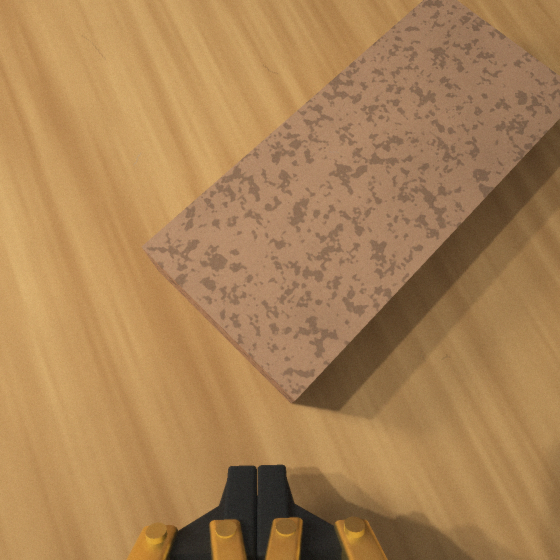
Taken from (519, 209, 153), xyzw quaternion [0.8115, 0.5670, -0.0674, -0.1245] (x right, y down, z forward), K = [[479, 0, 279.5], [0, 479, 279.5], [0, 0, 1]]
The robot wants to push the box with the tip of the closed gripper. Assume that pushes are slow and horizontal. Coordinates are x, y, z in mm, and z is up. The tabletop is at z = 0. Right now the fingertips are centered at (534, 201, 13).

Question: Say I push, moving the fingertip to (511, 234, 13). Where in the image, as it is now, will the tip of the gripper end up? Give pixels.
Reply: (336, 361)

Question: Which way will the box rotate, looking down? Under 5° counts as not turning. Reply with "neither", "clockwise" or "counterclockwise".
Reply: neither

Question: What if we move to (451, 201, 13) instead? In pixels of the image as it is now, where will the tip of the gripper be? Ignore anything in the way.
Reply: (167, 215)

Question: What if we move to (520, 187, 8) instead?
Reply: (192, 451)
